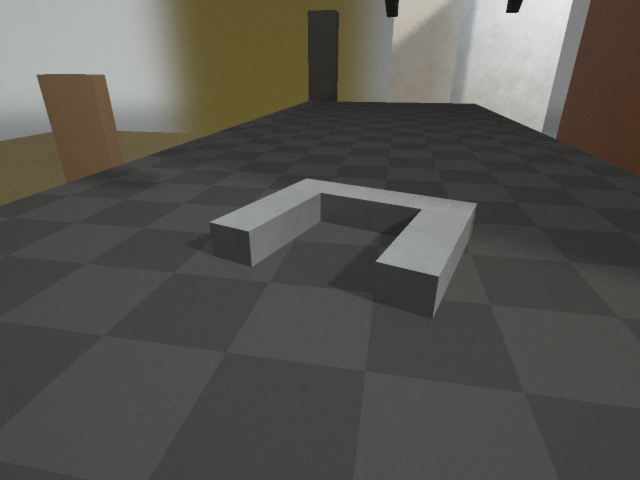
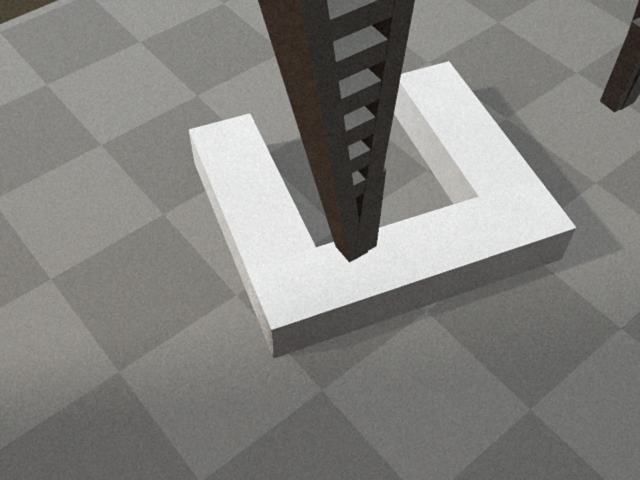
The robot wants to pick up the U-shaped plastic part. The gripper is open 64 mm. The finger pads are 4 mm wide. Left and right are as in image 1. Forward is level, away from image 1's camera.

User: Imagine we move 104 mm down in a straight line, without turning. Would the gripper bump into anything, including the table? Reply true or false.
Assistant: false
